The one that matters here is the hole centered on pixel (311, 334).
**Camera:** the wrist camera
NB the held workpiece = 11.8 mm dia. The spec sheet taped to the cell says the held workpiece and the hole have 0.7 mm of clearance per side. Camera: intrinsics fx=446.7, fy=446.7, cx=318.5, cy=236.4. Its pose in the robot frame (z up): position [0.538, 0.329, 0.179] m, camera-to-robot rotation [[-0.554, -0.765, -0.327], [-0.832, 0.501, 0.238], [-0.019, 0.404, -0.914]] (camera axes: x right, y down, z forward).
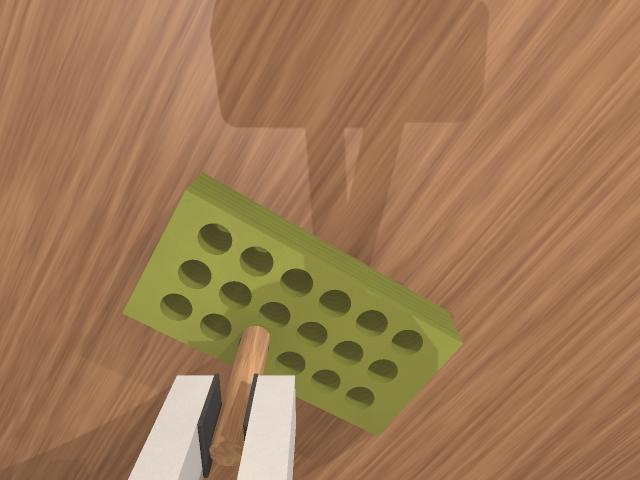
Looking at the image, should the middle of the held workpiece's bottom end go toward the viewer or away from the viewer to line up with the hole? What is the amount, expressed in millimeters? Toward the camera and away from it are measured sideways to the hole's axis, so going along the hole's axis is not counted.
Toward, 4.4 mm

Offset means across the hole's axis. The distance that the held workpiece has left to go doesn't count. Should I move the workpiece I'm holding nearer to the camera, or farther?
I should move it nearer.

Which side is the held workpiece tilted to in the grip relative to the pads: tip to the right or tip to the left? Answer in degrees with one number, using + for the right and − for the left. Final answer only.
2

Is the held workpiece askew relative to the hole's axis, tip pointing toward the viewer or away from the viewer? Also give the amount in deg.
Toward, 4°

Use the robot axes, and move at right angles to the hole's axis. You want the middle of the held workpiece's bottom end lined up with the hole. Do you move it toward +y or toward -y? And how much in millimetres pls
-y, 19.9 mm

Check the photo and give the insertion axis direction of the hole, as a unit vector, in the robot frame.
[0.00, 0.00, -1.00]

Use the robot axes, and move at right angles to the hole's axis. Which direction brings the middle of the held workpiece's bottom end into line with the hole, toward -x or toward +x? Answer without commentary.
-x

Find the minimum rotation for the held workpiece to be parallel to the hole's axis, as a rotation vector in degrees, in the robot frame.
[3, 3, 0]

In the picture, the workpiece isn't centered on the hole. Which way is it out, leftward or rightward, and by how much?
Leftward, 22.9 mm

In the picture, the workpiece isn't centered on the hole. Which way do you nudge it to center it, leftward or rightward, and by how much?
Rightward, 22.9 mm

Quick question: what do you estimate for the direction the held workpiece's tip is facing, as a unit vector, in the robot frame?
[0.05, -0.06, -1.00]
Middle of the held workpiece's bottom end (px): (256,336)
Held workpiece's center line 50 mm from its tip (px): (230,440)
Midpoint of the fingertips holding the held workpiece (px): (238,397)
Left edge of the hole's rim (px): (296,332)
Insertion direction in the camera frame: [0.02, -0.40, 0.91]
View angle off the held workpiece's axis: 42°
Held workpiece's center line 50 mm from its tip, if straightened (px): (233,432)
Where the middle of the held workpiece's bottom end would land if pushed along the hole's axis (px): (256,335)
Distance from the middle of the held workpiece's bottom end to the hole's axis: 23.3 mm
